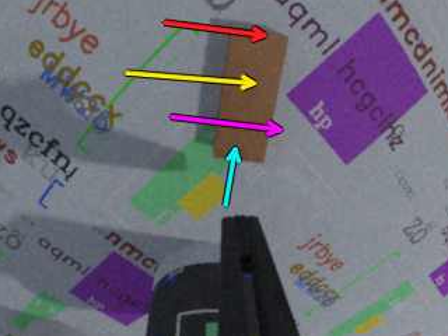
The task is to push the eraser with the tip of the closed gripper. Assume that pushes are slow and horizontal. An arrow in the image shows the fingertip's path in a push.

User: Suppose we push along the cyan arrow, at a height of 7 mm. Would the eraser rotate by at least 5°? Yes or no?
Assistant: No
